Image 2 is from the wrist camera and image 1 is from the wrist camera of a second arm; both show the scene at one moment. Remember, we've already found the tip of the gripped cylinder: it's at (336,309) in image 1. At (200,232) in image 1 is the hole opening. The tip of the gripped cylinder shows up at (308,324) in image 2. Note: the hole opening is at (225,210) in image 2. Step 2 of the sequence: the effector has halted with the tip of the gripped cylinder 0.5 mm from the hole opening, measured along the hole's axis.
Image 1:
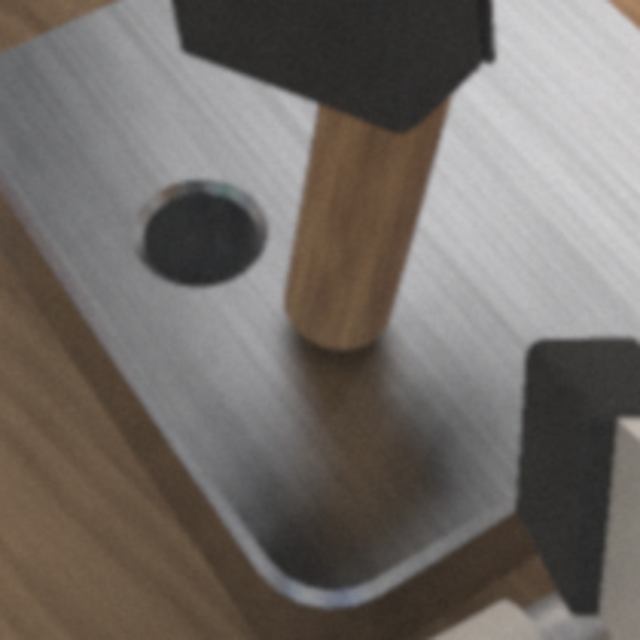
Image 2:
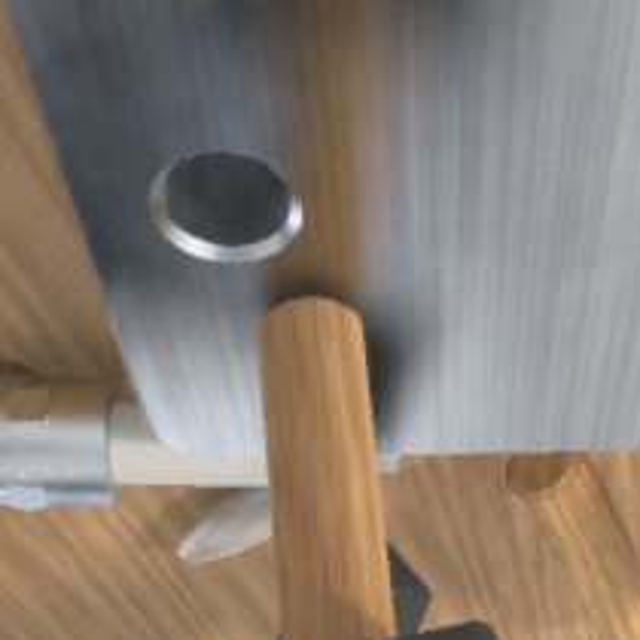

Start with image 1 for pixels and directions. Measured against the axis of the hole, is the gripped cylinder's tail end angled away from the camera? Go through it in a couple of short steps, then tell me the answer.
Tip at (336,309)
20 mm back along its center line: (369,167)
If it were straight, that would be at (344,172)
The difference has a component of 5.1 px away from the camera
At about 9.49 px/mm, that's 5.1 / 9.49 = 0.5 mm
Its tail end leans asin(0.5 / 20) = 1° that way, so its tip points towards the camera
Final answer: Yes
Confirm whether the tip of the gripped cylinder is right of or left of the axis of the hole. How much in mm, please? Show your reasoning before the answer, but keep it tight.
Tip at (336,309), hole at (200,232)
Gap along the axis ≈ 0.5 mm
Pushed straight in, it lands at (336,312)
Its miss has a component of 135.4 px right
Scale that way ≈ 10.6 px/mm
Offset = 135.4 / 10.6 = 12.8 mm
Final answer: Right, 12.8 mm
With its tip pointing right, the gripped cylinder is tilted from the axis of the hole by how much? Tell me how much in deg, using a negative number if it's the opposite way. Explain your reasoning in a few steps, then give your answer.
Tip at (336,309)
20 mm back along its center line: (369,167)
If it were straight, that would be at (344,172)
The difference has a component of 25.7 px right
At about 12.22 px/mm, that's 25.7 / 12.22 = 2.1 mm
Its tail end leans asin(2.1 / 20) = 6° that way, so its tip points left
Final answer: -6
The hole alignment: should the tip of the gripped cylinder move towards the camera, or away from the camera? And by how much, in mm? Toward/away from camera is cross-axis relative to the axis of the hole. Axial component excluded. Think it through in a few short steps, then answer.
Image 1: tip at (336,309), hole at (200,232)
Image 2: tip at (308,324), hole at (225,210)
Let g be the gap along the axis, d the offset away from image 1's camera, and s the offset to the right in image 1
s ≈ 12.8 mm
In image 1 it looks -8.0 mm out along the axis: 0.6 g + 0.8 d - 0.06 s = -8.0
In image 2 it looks 9.4 mm out along the axis: 0.75 g - 0.62 d + 0.24 s = 9.4
Solving: g = 0.6 mm, d = -9.5 mm
Final answer: Away, 9.5 mm
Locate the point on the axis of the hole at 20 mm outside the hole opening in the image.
(190,91)
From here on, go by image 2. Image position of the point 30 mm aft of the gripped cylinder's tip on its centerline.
(335,609)
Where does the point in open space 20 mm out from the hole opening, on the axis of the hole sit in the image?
(213,408)
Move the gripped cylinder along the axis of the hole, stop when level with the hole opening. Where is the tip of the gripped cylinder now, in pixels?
(308,319)
